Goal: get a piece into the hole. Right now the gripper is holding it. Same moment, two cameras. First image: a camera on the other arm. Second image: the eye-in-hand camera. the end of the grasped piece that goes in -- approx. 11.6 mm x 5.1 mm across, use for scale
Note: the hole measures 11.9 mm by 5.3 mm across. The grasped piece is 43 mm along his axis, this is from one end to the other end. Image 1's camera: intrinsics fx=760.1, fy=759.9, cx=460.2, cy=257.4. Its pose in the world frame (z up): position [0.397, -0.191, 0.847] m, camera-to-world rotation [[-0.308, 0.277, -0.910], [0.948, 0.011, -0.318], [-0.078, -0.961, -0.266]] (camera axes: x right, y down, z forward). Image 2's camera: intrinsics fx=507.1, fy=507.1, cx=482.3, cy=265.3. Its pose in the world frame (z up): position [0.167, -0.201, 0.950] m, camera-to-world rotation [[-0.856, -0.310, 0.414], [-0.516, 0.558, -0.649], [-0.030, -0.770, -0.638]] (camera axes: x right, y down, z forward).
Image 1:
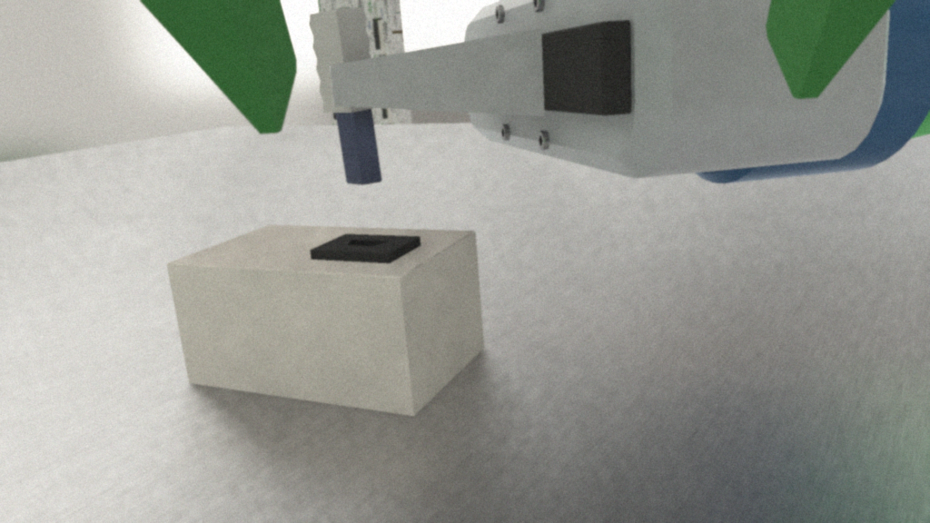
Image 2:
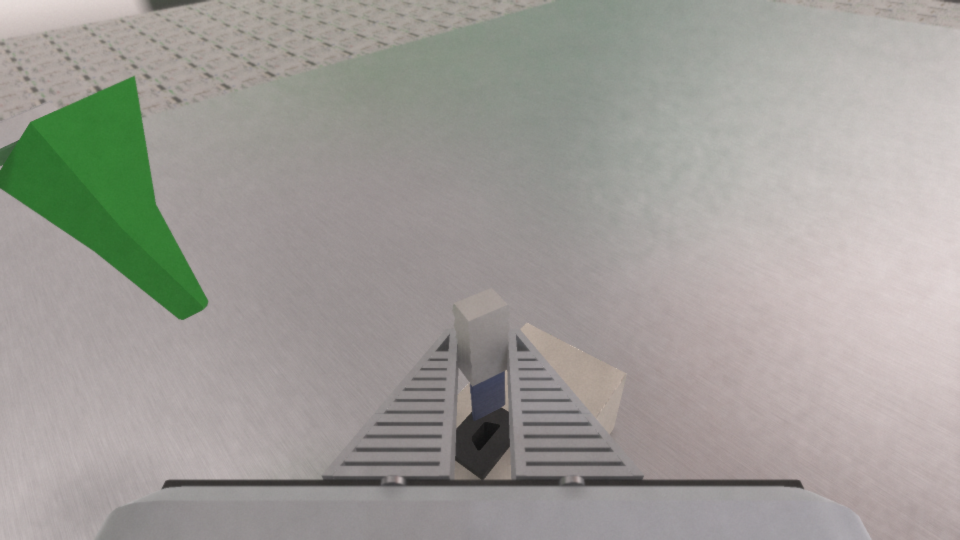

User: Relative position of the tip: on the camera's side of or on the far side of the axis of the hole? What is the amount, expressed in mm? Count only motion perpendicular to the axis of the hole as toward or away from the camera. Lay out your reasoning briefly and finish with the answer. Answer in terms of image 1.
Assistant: Image 1: tip at [362, 182], hole at [365, 243]
Image 2: tip at [485, 407], hole at [483, 433]
Let g be the gap along the axis, d the offset away from image 1's camera, and s the offset to the right in image 1
s ≈ 0.9 mm
In image 1 it looks 15.9 mm out along the axis: 0.97 g + 0.24 d = 15.9
In image 2 it looks 1.0 mm across the axis (right is positive): 0.99 d - 0.13 s = 1.0
Solving: g = 16.1 mm, d = 1.1 mm
Answer: 1.1 mm to the far side
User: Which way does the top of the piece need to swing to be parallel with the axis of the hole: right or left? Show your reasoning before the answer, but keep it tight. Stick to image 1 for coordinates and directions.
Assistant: Tip at [362, 182]
30 mm back along its center line: [344, 65]
If it were straight, that would be at [348, 65]
The difference has a component of 4.5 px left
At about 4.0 px/mm, that's 4.5 / 4.0 = 1.1 mm
Its top leans asin(1.1 / 30) = 2° that way, so its tip points right
Answer: right
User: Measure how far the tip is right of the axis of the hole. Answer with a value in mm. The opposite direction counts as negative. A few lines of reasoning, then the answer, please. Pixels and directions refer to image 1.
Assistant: Tip at [362, 182], hole at [365, 243]
Gap along the axis ≈ 16.1 mm
Pushed straight in, it lands at [368, 241]
Its miss has a component of 3.3 px right
Scale that way ≈ 3.76 px/mm
Offset = 3.3 / 3.76 = 0.9 mm
Answer: 0.9
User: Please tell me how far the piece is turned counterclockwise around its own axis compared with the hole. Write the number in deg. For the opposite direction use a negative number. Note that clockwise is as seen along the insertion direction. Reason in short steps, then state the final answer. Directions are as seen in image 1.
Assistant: Across its tip, its midline runs from [354, 184] to [369, 180]
Matched to the hole, that would run from [357, 184] to [366, 180]
So it's rolled about 22° clockwise
Answer: -22
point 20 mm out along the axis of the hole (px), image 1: [357, 168]
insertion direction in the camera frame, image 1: [0.08, 0.96, 0.27]
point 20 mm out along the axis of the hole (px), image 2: [482, 397]
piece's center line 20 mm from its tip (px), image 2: [483, 364]
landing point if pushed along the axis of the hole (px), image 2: [487, 436]
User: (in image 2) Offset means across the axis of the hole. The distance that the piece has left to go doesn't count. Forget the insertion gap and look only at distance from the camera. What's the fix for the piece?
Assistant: Move it away from the camera.
